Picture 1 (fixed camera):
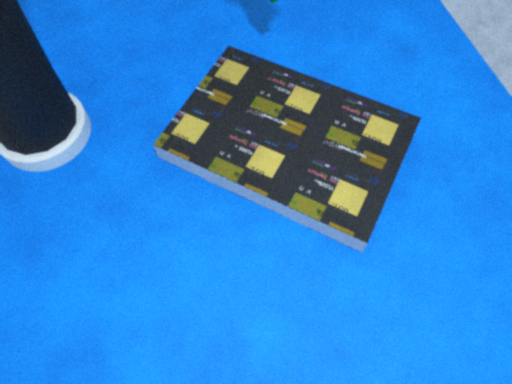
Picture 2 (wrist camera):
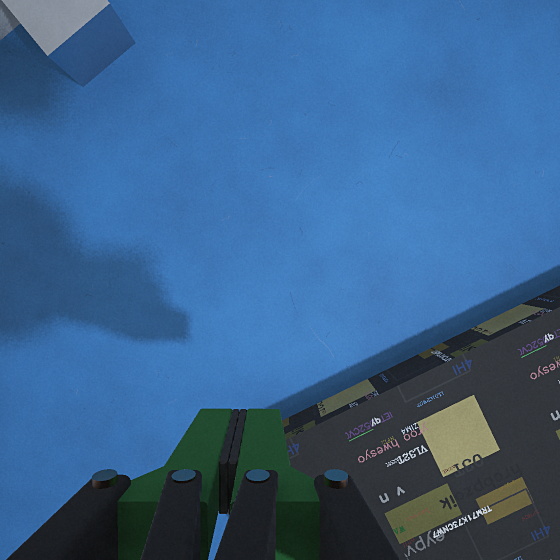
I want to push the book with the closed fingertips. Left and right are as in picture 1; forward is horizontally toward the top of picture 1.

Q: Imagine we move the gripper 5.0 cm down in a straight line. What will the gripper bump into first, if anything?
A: Nothing
